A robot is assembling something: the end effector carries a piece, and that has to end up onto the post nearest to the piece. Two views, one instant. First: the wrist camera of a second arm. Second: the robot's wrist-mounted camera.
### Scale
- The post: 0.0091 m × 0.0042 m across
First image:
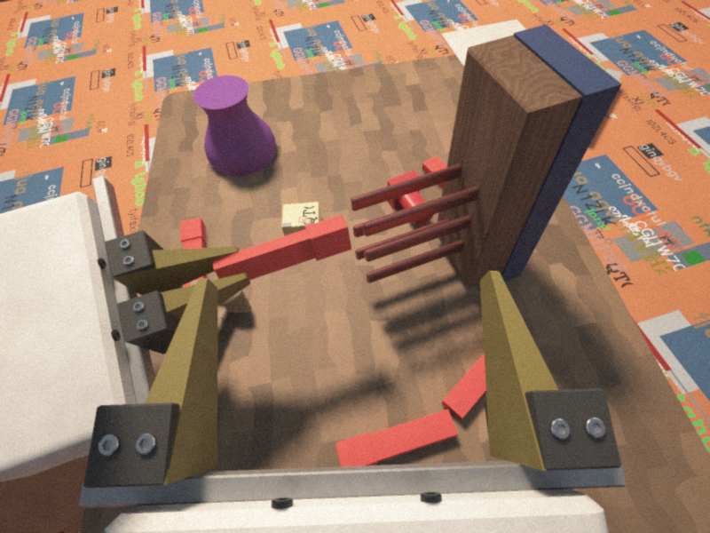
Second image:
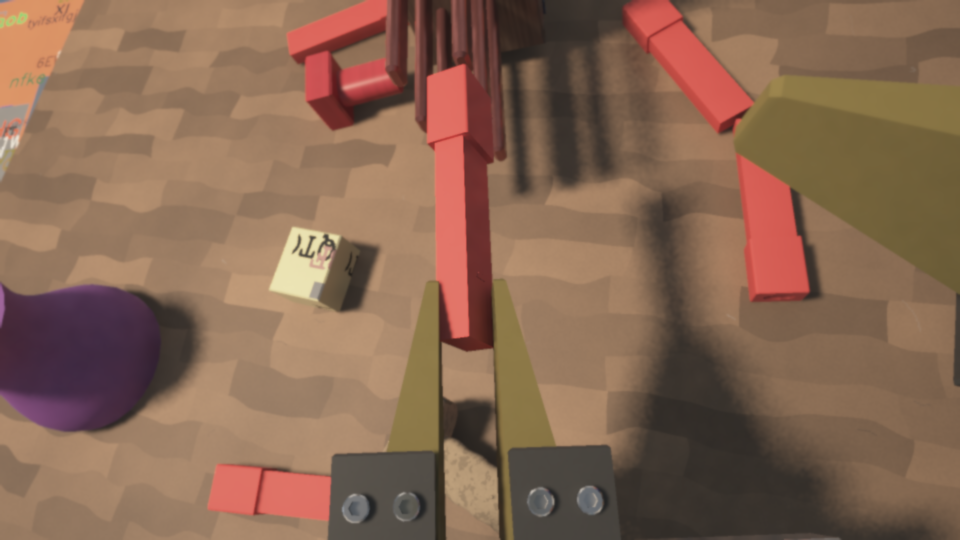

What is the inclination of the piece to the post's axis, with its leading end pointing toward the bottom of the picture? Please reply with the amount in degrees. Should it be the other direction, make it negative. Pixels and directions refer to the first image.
0.0
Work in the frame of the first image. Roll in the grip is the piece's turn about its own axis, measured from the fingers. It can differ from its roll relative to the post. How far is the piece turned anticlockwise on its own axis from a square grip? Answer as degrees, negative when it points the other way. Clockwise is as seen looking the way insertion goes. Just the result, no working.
25.8
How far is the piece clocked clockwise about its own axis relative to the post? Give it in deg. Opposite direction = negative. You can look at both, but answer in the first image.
-11.0
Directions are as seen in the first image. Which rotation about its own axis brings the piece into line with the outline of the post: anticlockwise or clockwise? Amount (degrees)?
Clockwise, 11.0°
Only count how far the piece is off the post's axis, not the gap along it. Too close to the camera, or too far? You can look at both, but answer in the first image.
Too close.
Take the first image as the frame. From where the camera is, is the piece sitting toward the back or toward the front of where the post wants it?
front
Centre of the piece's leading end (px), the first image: (346, 232)
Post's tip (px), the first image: (363, 230)
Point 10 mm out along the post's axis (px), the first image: (345, 236)
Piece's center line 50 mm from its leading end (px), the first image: (249, 264)
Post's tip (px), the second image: (463, 65)
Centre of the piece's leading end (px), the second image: (460, 87)
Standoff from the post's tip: 8.8 mm
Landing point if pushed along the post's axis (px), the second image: (459, 59)
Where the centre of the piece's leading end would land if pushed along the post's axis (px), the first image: (363, 226)
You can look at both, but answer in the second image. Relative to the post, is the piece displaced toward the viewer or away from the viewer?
Toward the viewer
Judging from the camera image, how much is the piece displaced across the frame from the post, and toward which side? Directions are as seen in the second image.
1.0 mm toward the left
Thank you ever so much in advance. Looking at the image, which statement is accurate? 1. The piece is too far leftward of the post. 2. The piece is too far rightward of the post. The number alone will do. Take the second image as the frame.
1
